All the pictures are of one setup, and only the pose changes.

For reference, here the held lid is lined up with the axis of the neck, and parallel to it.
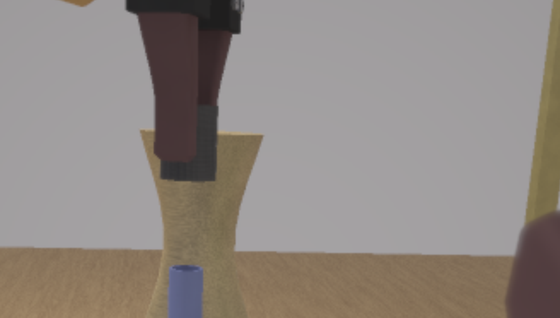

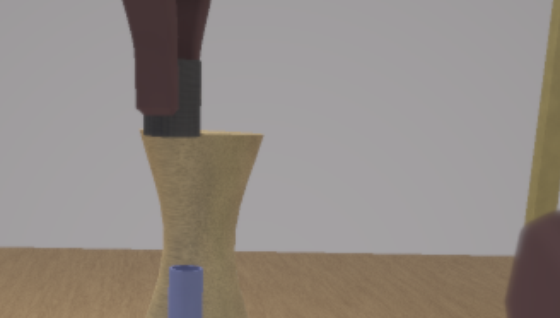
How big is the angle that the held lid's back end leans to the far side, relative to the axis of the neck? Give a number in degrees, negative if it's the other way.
-2
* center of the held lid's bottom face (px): [172, 135]
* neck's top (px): [186, 268]
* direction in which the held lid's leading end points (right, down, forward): [-0.03, 0.96, 0.28]

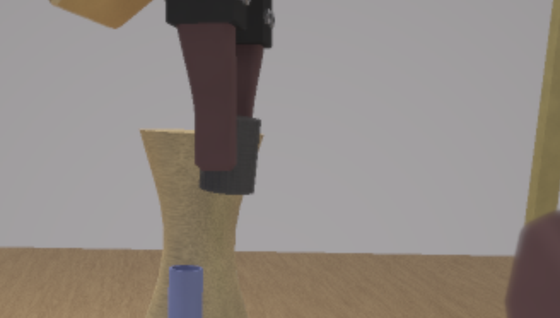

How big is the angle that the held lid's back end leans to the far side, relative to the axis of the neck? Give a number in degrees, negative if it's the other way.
-4
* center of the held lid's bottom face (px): [226, 189]
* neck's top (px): [186, 268]
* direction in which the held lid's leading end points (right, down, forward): [-0.10, 0.94, 0.32]

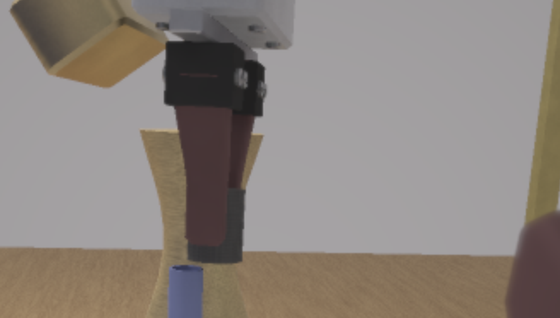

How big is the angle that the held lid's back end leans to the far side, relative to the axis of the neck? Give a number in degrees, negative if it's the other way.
3
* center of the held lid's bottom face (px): [214, 259]
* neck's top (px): [186, 268]
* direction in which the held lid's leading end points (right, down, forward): [-0.05, 0.98, 0.21]

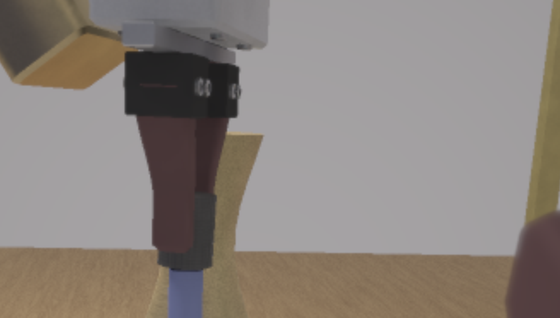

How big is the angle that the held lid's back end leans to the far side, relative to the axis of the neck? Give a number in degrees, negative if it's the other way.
0
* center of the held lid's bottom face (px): [184, 264]
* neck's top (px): [186, 268]
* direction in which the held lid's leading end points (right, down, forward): [-0.07, 0.96, 0.25]
